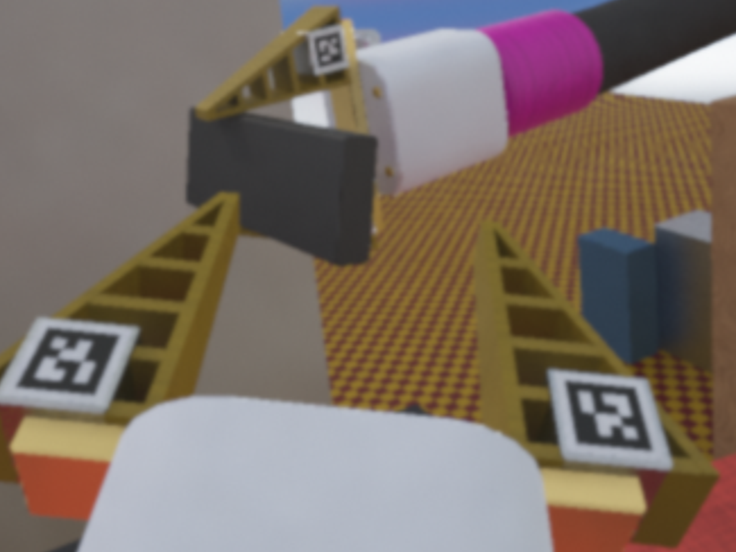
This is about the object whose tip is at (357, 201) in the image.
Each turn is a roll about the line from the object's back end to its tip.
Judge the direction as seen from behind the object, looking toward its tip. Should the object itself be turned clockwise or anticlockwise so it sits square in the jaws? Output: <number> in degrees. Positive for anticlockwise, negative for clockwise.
-15.7
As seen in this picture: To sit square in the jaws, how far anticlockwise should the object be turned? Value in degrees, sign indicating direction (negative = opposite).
15.7
